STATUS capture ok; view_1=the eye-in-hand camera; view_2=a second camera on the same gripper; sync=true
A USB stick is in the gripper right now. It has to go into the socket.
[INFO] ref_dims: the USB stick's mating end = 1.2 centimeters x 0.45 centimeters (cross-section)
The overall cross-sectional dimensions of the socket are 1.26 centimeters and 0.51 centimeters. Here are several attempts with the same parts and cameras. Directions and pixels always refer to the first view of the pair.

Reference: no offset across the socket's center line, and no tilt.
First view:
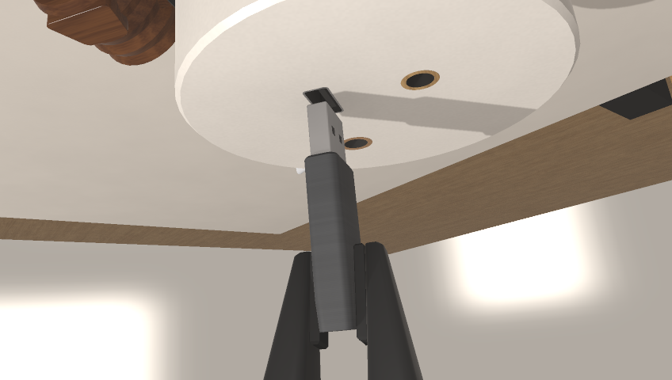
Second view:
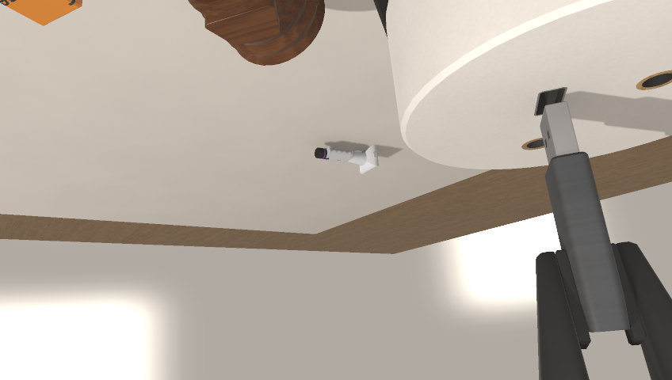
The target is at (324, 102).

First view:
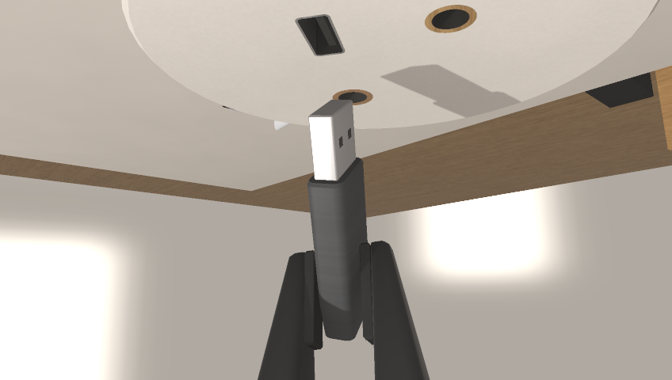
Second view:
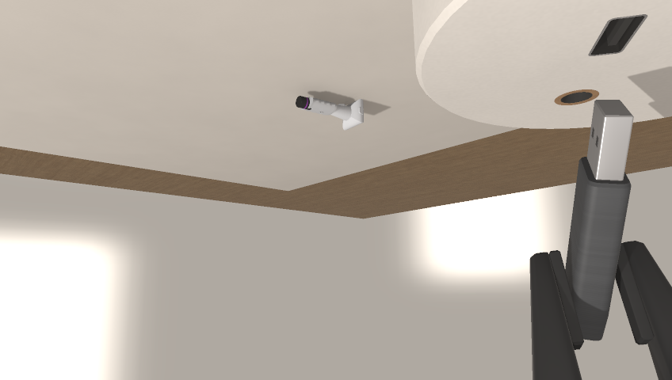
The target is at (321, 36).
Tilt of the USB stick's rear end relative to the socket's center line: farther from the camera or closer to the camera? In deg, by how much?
Farther, 35°
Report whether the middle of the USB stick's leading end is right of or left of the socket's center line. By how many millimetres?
Right, 2 mm
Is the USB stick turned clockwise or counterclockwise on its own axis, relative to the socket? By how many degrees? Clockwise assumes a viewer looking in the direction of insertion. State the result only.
Counterclockwise, 7°
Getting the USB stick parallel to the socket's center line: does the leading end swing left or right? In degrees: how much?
Right, 4°
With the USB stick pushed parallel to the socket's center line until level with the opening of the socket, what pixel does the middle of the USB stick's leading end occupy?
(330, 53)
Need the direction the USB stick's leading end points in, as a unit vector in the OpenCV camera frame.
[-0.07, -0.92, -0.39]
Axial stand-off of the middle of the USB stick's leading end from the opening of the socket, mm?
11 mm

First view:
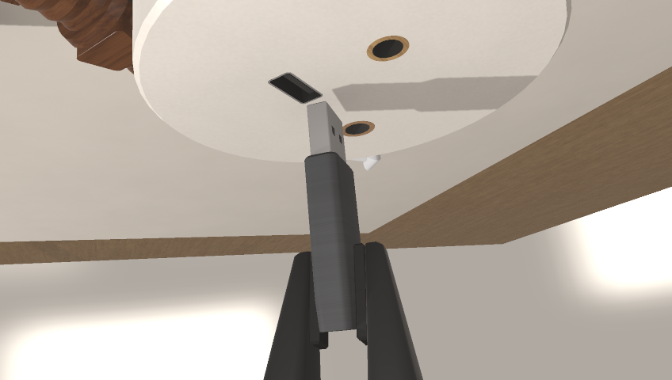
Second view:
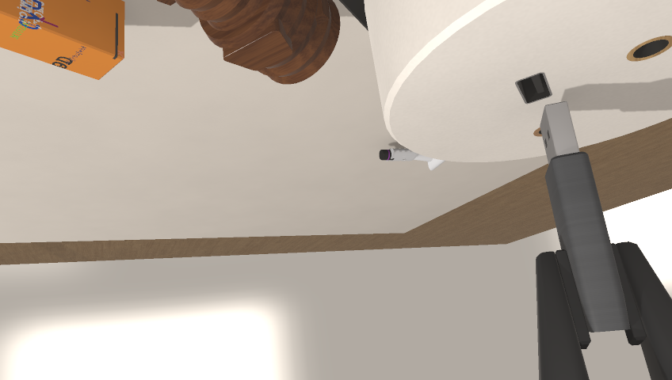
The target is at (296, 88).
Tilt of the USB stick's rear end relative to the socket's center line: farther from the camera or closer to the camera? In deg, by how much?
Farther, 1°
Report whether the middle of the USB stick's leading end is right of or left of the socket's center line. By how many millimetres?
Right, 6 mm
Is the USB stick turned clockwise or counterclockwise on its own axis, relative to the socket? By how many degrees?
Clockwise, 13°
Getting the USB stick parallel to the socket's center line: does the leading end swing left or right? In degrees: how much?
Left, 2°
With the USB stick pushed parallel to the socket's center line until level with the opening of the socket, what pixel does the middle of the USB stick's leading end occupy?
(323, 99)
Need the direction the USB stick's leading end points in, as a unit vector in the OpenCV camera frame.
[-0.09, -0.95, 0.29]
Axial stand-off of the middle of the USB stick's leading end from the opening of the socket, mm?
4 mm
